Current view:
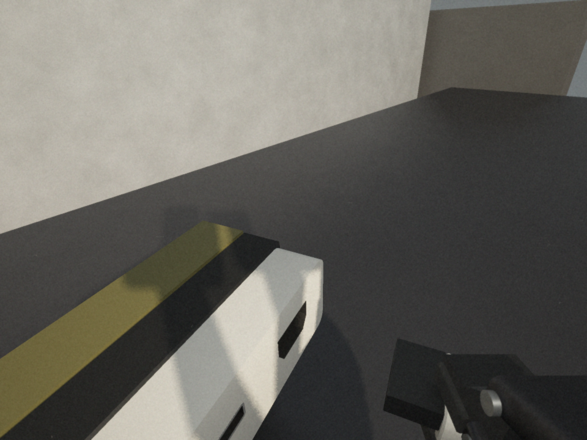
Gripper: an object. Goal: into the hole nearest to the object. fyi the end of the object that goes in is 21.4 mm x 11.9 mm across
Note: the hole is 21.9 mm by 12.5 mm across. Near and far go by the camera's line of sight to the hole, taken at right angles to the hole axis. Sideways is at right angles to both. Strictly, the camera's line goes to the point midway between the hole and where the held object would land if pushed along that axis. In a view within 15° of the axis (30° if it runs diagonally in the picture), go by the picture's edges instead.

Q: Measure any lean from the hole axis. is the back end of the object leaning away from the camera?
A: yes
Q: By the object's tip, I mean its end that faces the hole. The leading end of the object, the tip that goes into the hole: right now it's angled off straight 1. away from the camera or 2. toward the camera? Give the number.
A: 2
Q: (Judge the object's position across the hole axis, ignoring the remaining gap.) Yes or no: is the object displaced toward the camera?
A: Yes
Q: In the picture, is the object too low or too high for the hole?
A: It's too low in the picture.
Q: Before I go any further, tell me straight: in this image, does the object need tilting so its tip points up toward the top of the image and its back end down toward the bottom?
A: Yes
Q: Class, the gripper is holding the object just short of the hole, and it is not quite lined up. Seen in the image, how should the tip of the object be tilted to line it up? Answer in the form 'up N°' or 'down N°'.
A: up 3°
